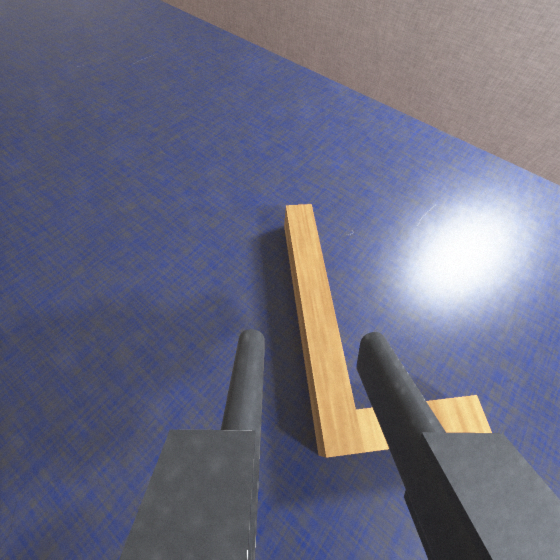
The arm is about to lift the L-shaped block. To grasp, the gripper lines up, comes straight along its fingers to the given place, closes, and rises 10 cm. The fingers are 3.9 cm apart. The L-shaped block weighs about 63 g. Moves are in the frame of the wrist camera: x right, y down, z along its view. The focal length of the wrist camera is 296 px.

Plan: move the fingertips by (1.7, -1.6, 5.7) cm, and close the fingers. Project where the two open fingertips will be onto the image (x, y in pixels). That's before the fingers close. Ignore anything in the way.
(297, 302) and (361, 304)

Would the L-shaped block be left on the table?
No.

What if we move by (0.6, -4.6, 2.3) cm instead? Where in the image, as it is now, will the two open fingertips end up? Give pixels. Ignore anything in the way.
(280, 246) and (358, 248)

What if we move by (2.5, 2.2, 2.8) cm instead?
(315, 380) and (391, 382)

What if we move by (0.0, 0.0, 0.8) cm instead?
(265, 346) and (352, 348)

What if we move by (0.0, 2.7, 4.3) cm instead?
(268, 380) and (337, 381)

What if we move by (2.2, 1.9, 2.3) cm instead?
(311, 378) and (389, 379)

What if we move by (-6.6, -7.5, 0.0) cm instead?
(105, 170) and (200, 174)

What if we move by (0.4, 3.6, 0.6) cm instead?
(274, 430) and (362, 431)
